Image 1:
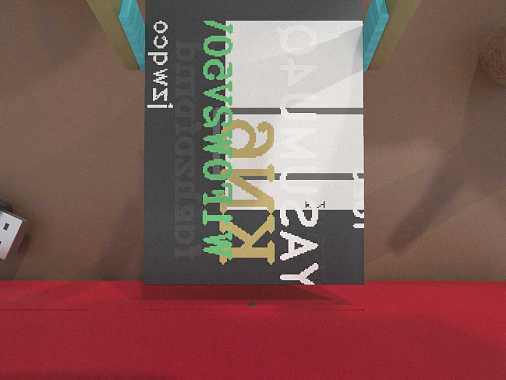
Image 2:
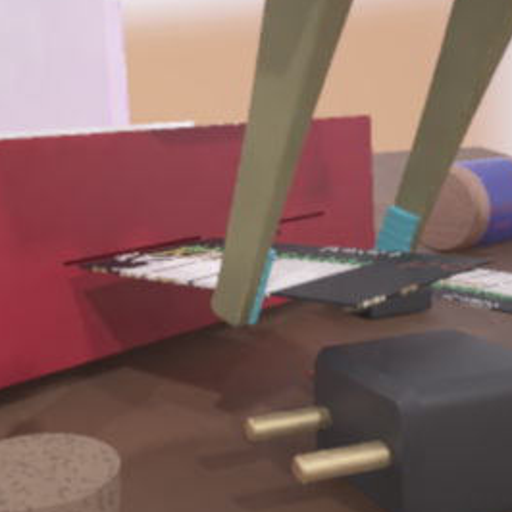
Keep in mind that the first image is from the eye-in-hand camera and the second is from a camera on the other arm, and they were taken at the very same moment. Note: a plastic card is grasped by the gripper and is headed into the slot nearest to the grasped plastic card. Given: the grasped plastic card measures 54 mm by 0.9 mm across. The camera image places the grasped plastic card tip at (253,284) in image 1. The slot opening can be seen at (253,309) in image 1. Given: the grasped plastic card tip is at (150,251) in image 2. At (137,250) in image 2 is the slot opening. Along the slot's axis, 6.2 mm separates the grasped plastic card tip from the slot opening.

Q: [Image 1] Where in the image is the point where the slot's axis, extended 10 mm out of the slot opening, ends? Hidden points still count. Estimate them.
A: (253,268)

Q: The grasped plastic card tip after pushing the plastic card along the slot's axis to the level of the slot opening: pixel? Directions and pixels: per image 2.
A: (136,250)

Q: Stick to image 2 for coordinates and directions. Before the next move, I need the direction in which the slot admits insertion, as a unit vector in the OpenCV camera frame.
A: [-0.64, -0.04, 0.77]

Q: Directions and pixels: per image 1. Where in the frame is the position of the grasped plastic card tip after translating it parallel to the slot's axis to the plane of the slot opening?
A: (253,309)

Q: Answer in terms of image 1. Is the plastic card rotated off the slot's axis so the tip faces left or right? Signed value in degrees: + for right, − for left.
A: 0

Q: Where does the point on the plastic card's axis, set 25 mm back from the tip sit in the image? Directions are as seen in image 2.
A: (214,258)

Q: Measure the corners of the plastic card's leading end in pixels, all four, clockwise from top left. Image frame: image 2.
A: (81,264), (210,238), (211,241), (81,267)

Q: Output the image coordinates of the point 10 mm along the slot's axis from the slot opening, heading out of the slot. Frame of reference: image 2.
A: (160,252)
